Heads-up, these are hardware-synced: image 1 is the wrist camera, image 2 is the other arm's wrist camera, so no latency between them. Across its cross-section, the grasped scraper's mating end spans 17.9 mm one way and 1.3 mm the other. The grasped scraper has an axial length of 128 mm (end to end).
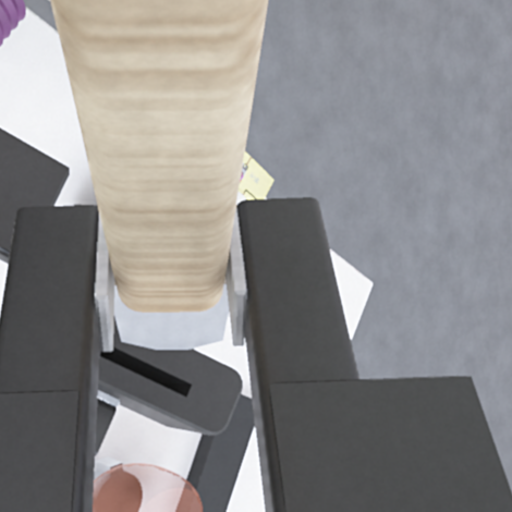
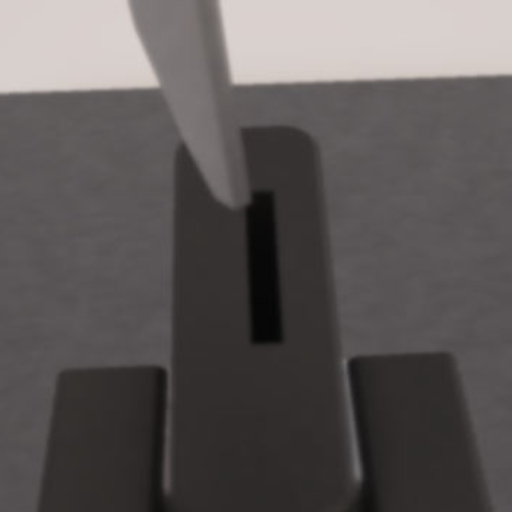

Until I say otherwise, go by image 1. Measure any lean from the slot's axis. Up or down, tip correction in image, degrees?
Up 12°
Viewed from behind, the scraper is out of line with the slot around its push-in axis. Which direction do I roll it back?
Clockwise
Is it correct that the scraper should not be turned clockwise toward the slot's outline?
No
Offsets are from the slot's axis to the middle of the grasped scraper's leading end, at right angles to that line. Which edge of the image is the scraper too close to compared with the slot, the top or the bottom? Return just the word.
top
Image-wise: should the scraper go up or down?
Down
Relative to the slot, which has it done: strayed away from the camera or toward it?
away
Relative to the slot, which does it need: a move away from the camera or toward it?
toward
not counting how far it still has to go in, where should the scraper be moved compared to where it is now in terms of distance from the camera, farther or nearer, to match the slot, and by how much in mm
nearer, 2.3 mm
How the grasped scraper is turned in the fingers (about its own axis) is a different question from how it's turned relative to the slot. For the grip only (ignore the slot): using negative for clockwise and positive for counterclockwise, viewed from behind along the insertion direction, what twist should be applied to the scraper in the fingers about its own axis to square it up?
2°
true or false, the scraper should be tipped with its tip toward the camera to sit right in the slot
true
